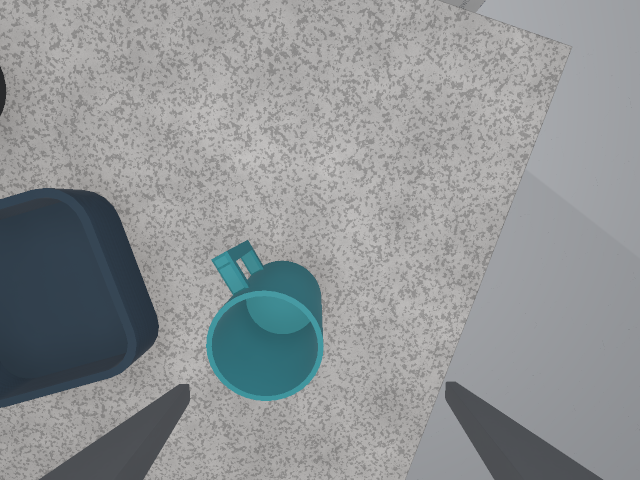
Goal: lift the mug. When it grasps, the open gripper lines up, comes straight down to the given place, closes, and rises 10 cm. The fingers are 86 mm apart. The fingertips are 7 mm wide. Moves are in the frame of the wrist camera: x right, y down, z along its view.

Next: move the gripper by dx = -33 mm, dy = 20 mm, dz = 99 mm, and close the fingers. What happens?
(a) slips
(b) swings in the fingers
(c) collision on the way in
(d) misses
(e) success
e

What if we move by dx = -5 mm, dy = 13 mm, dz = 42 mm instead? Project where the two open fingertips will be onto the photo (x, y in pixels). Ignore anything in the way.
(219, 371) and (396, 370)

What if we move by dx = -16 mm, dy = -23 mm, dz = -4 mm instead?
(133, 326) and (400, 324)

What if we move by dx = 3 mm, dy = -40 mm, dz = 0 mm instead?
(198, 272) and (453, 270)

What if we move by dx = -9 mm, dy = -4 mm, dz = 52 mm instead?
(217, 330) and (383, 329)

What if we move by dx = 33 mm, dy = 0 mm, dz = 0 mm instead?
(288, 391) and (543, 389)

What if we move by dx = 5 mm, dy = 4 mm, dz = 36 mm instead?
(236, 358) and (421, 357)
